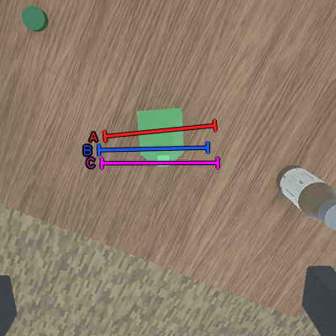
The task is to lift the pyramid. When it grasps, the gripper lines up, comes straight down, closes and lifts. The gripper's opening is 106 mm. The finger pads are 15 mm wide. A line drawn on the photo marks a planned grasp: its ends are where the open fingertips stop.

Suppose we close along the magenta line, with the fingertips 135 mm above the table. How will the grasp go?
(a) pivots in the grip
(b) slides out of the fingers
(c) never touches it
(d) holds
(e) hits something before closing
d
